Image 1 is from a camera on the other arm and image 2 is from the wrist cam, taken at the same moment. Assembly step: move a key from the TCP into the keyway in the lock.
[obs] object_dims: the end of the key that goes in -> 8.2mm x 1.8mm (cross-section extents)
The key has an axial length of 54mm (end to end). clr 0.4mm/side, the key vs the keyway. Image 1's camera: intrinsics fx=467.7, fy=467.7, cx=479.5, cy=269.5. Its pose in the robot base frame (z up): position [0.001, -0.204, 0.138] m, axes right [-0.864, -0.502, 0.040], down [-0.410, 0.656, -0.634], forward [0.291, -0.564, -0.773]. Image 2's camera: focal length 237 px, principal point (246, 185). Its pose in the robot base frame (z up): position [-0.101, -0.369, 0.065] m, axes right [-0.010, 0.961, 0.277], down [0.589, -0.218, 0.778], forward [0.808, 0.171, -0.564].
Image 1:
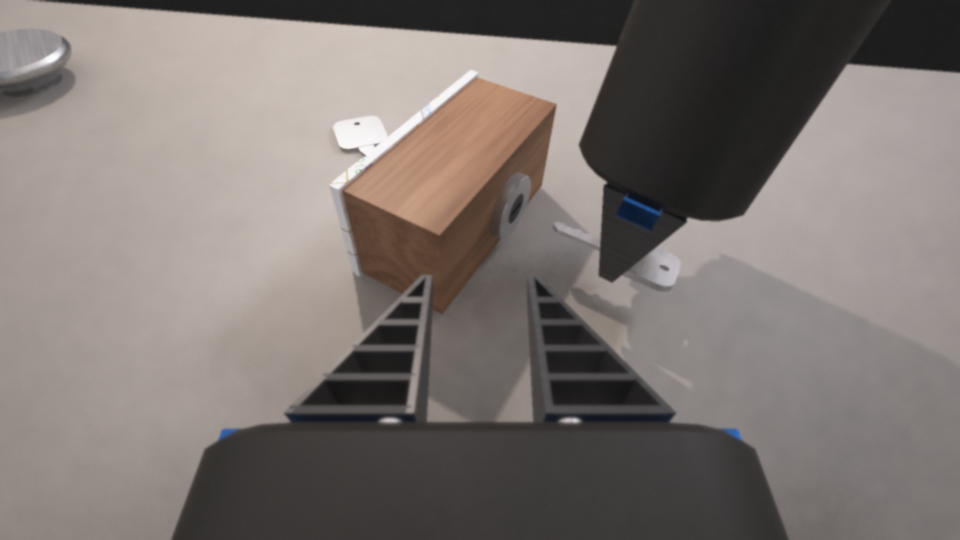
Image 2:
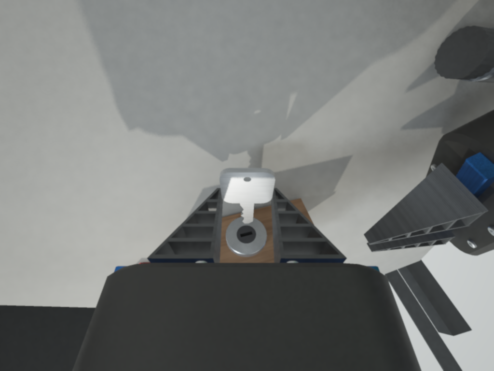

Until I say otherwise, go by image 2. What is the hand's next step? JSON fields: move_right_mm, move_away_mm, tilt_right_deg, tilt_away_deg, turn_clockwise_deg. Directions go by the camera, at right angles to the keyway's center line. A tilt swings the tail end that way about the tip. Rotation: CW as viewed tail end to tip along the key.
{"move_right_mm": 0.0, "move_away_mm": -0.1, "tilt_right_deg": 0, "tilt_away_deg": 0, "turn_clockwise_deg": -16}
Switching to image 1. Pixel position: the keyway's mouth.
(516, 208)
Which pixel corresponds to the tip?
(553, 224)
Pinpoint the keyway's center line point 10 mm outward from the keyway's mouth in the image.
(536, 217)
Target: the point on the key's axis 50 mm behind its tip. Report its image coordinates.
(667, 272)
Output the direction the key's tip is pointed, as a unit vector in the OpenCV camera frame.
[-0.86, -0.41, 0.29]
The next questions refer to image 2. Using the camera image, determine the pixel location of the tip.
(246, 222)
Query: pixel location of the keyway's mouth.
(246, 234)
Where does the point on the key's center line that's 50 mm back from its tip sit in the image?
(247, 175)
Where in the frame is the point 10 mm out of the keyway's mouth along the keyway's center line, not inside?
(246, 228)
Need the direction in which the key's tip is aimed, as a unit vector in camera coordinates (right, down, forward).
[-0.01, 0.59, 0.81]
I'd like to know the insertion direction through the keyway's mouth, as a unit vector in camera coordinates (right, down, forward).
[-0.01, 0.59, 0.81]
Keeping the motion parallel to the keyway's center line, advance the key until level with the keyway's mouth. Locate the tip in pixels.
(246, 234)
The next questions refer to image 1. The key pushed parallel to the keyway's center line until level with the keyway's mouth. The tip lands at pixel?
(516, 208)
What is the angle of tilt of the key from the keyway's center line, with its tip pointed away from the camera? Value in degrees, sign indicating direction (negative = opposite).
0.0
